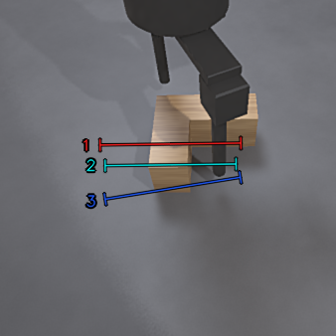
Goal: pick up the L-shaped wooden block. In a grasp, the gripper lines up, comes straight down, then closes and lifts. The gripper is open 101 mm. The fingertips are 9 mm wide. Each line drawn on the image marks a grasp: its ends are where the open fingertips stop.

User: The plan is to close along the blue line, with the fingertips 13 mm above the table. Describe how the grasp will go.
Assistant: A finger catches its edge, and pushes it aside.
